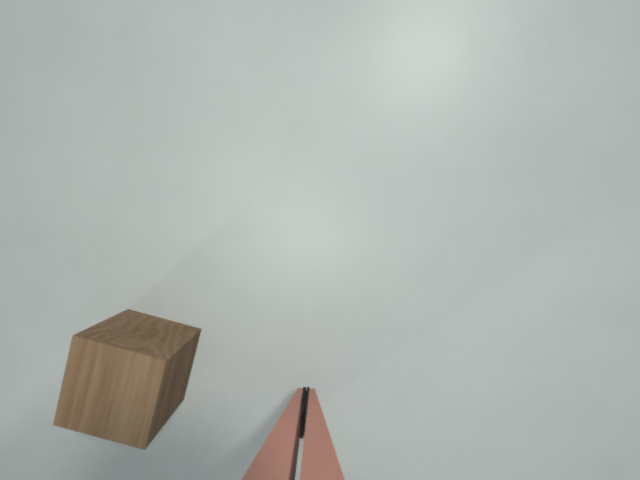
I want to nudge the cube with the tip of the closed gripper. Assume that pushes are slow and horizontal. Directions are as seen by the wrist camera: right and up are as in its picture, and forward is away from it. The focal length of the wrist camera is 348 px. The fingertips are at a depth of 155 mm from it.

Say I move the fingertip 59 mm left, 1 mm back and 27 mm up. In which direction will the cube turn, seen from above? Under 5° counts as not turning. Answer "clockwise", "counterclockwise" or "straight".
counterclockwise

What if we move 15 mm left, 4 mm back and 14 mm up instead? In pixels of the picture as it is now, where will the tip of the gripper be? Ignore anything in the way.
[271, 374]
